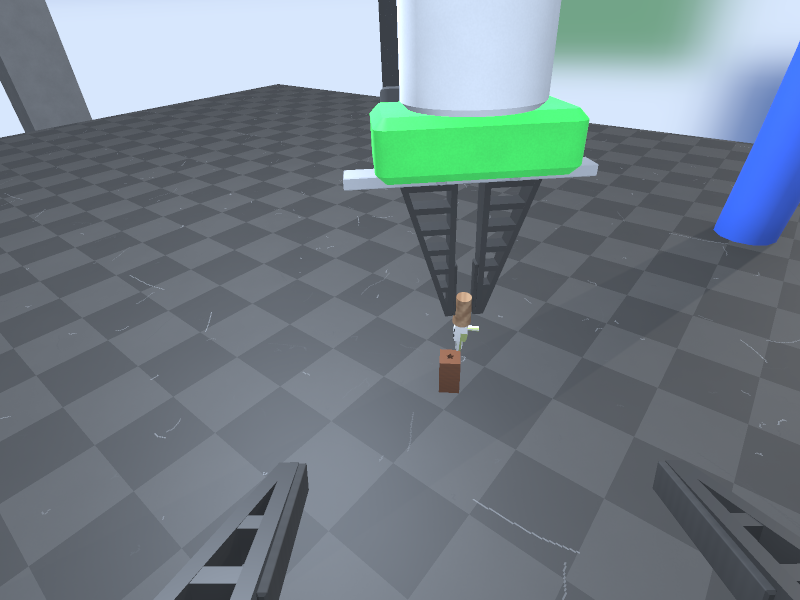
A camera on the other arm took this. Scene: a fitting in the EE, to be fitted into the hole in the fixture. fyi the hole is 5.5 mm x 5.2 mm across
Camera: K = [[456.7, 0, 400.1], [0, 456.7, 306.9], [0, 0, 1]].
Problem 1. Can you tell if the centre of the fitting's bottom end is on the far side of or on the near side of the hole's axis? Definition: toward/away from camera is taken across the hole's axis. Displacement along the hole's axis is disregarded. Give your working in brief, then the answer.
Tip at (458, 349), hole at (450, 356)
Gap along the axis ≈ 4.0 mm
Pushed straight in, it lands at (458, 354)
Its miss has a component of 2.8 px to the far side
Scale that way ≈ 1.03 px/mm
Offset = 2.8 / 1.03 = 2.7 mm
So: Far side
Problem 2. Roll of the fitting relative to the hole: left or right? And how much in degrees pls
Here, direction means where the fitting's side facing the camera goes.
Can't tell exactly from this view: probably between 44° left and 7° right. A closer look or another angle would help.
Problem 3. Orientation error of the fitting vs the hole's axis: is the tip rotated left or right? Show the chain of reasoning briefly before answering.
Tip at (458, 349)
30 mm back along its center line: (462, 313)
If it were straight, that would be at (460, 310)
The difference has a component of 2.0 px right
At about 1.69 px/mm, that's 2.0 / 1.69 = 1.2 mm
Its tail end leans asin(1.2 / 30) = 2° that way, so its tip points left
So: Left
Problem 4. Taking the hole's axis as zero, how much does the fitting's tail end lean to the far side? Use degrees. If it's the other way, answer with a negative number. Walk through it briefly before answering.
Tip at (458, 349)
30 mm back along its center line: (462, 313)
If it were straight, that would be at (460, 310)
The difference has a component of 2.2 px to the near side
At about 0.97 px/mm, that's 2.2 / 0.97 = 2.3 mm
Its tail end leans asin(2.3 / 30) = 4° that way, so its tip points to the far side
So: -4
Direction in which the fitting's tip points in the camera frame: [0.00, 0.77, 0.63]
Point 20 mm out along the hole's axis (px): (451, 331)
